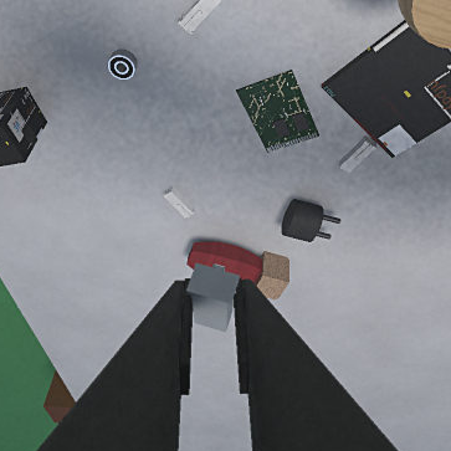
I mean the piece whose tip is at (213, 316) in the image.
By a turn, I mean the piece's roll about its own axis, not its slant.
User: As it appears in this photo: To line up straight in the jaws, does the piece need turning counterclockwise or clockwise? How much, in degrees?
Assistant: counterclockwise, 18.1 degrees
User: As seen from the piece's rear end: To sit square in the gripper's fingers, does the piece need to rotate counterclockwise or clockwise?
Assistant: counterclockwise
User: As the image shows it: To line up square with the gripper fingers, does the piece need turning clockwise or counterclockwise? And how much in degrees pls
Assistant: counterclockwise, 18.1 degrees
